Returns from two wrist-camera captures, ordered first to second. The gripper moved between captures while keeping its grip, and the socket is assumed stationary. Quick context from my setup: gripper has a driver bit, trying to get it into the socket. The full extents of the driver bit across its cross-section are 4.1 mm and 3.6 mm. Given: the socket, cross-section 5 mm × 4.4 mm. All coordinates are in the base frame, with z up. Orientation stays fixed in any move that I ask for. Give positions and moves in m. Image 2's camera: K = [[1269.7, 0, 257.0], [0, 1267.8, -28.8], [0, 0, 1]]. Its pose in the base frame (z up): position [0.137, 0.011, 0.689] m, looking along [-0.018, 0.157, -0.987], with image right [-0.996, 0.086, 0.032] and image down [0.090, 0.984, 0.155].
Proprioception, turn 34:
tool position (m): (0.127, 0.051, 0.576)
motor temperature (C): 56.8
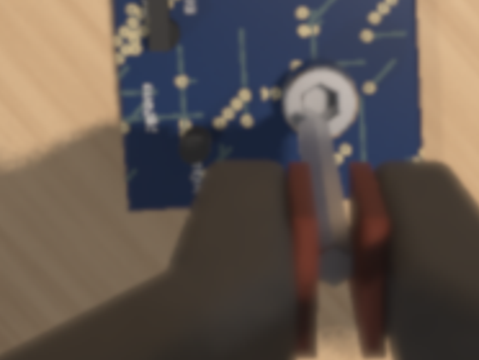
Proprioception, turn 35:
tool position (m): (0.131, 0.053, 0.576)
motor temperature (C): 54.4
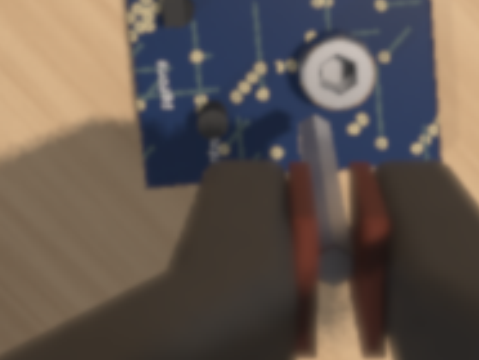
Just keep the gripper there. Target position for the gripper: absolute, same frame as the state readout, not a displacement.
(0.131, 0.053, 0.576)
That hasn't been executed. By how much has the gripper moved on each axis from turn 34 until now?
(0.004, 0.002, 0.000)
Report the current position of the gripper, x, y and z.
(0.131, 0.053, 0.576)
